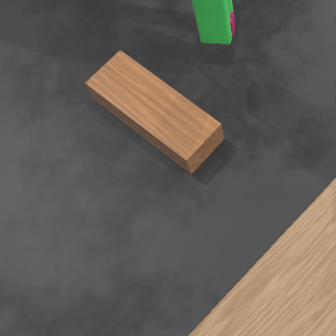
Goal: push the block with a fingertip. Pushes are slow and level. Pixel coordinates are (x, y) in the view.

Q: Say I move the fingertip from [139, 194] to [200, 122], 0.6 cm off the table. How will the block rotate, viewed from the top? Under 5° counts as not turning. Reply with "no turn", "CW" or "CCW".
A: CCW
